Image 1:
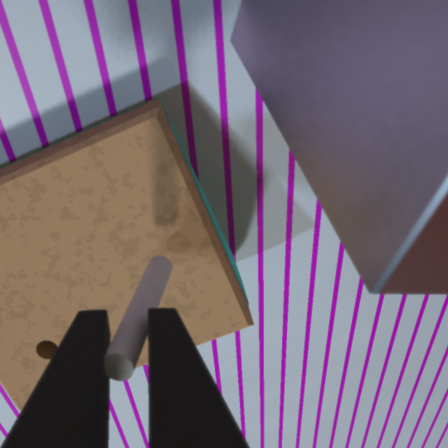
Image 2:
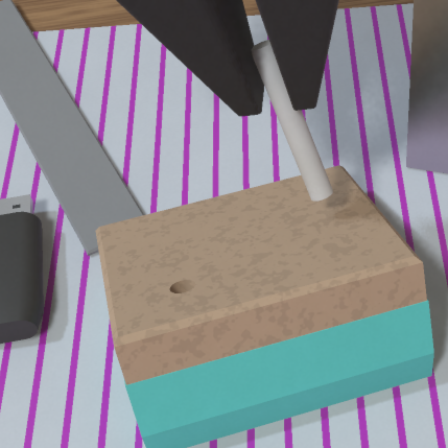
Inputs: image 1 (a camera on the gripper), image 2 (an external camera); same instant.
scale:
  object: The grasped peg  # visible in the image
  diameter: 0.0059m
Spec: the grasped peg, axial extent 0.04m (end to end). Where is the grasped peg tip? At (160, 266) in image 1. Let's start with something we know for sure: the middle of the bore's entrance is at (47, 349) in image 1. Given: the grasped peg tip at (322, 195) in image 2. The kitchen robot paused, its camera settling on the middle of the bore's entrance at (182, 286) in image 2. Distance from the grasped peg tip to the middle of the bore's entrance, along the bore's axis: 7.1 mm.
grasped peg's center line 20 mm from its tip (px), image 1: (141, 310)
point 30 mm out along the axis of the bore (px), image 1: (25, 429)
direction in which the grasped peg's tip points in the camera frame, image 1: [0.21, -0.41, 0.89]
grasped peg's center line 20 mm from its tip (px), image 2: (292, 122)
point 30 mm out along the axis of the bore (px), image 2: (151, 168)
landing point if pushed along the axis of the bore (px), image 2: (326, 220)
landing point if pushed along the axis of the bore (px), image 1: (159, 253)

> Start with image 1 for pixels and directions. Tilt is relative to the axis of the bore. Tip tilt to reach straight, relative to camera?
2.3° away from the camera.

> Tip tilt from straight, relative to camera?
2.3° toward the camera.

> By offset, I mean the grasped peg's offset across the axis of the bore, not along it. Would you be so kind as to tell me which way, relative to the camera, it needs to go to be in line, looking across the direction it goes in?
Away from the camera

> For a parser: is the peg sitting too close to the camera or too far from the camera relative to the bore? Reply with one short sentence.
It is too close to the camera.

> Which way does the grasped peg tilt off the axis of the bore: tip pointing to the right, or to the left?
right

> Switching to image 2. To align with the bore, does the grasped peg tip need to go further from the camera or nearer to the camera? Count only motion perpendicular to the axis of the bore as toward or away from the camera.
nearer

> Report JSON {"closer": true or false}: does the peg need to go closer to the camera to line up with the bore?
{"closer": true}
